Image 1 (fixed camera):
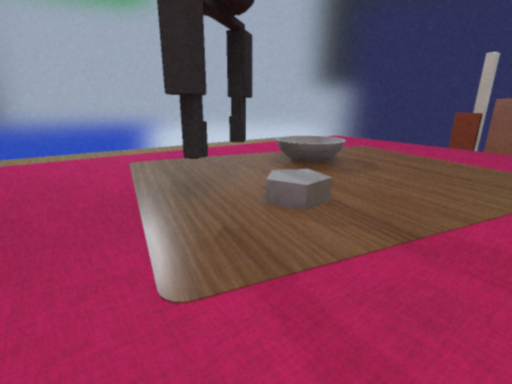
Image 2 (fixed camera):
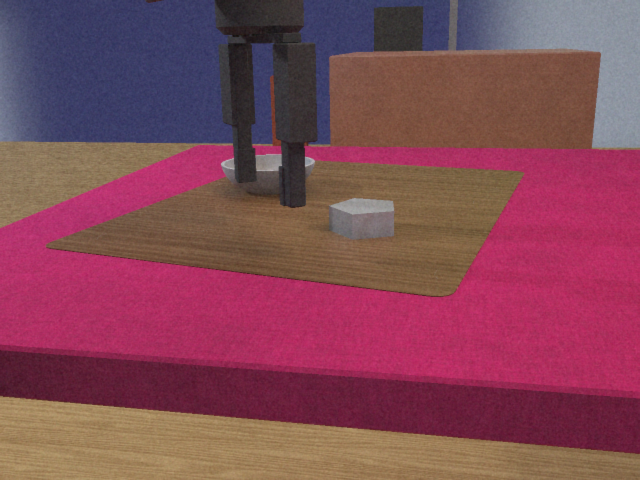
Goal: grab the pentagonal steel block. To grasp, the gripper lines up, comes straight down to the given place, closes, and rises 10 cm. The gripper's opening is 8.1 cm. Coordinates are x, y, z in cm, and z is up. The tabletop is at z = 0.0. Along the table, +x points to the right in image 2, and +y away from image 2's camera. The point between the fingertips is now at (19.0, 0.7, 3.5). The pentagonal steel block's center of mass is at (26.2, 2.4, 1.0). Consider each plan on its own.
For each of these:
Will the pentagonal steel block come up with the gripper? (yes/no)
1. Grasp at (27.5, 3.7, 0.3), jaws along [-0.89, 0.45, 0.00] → yes
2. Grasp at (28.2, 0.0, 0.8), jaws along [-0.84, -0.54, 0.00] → no
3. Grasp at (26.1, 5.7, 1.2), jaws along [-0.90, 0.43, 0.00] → no
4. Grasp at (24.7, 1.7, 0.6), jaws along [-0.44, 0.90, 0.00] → yes
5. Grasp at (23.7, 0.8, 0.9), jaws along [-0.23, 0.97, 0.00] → no
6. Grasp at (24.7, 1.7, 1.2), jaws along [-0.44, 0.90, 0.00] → yes
